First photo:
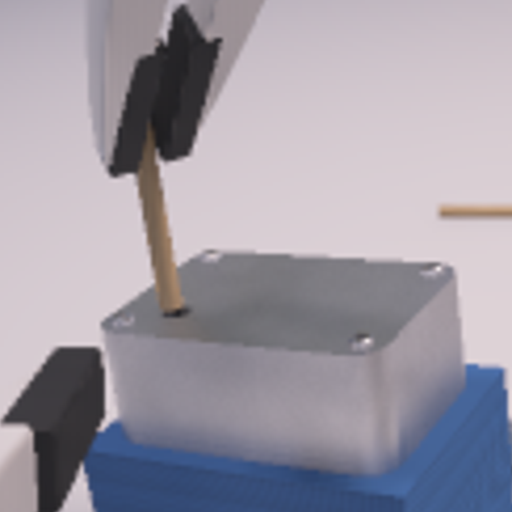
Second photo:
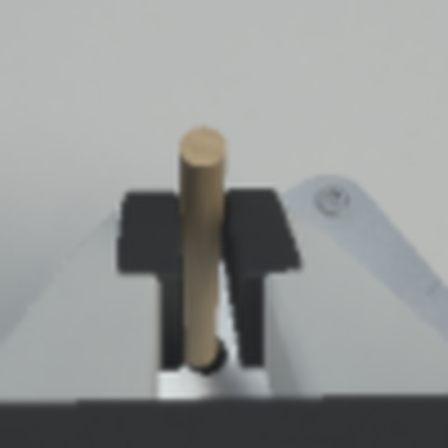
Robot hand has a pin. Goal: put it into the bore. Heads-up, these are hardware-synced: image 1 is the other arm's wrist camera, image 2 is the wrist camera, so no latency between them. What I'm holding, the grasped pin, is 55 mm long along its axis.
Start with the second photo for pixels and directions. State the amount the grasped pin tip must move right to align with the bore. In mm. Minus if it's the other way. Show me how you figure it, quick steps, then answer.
Tip at [197, 349], bore at [205, 354]
Gap along the axis ≈ 1.7 mm
Pushed straight in, it lands at [197, 354]
Its miss has a component of 7.3 px left
Scale that way ≈ 7.01 px/mm
Offset = 7.3 / 7.01 = 1.0 mm
So: 1.0

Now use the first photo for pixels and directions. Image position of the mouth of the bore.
[176, 312]

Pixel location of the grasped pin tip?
[171, 306]

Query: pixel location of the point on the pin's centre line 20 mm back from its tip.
[155, 219]

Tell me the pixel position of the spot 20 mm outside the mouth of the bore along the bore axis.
[161, 226]

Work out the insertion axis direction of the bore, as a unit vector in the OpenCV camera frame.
[0.13, 0.92, 0.37]

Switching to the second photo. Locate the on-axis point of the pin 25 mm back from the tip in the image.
[199, 270]

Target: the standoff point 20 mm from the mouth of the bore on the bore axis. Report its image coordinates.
[207, 292]

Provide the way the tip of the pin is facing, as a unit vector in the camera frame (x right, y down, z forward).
[0.00, 0.53, 0.85]

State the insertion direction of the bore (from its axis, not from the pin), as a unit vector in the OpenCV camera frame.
[0.00, 0.53, 0.85]

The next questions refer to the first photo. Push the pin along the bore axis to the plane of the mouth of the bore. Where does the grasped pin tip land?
[172, 313]
